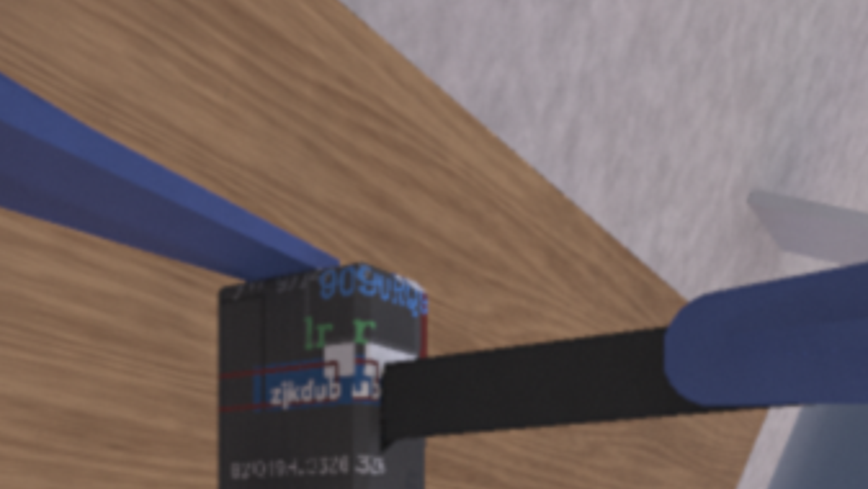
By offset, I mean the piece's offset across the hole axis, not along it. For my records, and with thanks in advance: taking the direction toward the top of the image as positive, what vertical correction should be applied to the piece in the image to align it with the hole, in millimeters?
-2 mm
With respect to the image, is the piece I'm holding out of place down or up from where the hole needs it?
up
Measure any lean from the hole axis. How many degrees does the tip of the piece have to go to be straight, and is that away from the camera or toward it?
2°, away from the camera
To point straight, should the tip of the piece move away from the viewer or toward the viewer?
away
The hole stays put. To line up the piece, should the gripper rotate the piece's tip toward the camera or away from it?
Rotate the tip 2° away from the camera.
